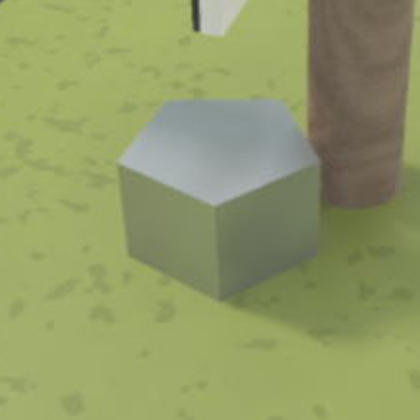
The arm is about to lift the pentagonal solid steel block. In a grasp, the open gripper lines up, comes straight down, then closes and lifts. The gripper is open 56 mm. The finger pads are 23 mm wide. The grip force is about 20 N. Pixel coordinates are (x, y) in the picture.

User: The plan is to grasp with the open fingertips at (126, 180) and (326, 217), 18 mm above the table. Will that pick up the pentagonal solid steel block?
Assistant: Yes.
